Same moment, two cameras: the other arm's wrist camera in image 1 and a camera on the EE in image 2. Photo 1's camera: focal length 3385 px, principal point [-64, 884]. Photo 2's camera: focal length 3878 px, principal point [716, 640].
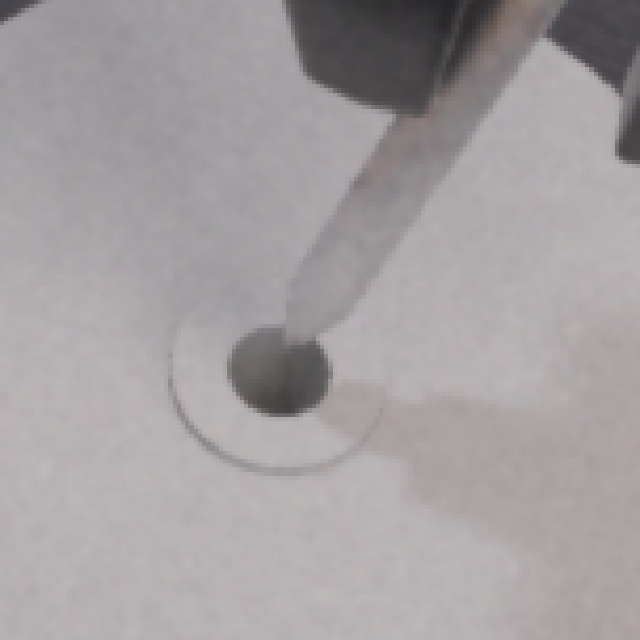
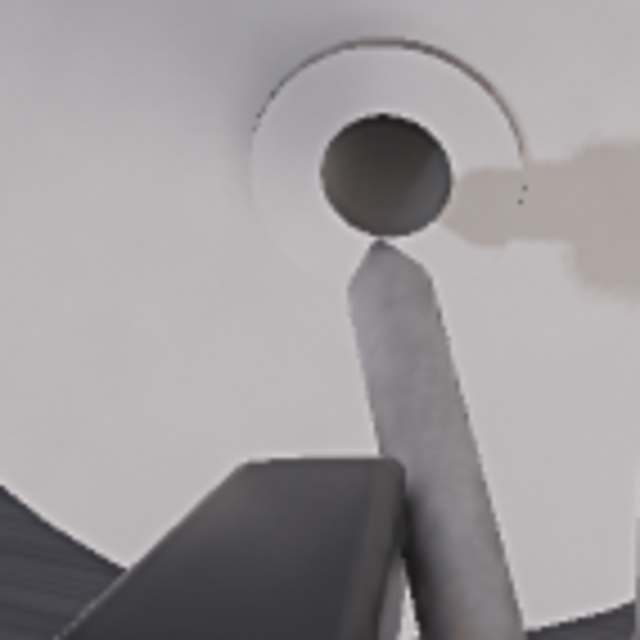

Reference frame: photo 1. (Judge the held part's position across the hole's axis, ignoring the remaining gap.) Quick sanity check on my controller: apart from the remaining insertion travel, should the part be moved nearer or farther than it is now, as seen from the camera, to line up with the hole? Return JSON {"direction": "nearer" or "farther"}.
{"direction": "farther"}

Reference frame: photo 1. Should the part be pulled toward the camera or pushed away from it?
pushed

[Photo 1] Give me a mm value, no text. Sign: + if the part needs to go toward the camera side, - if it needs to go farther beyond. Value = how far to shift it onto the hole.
-1.3

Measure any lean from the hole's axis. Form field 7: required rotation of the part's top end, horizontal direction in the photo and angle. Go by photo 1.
Left, 10.8°

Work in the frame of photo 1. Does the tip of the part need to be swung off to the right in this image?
Yes.

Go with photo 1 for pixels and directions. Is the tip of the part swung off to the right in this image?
No.
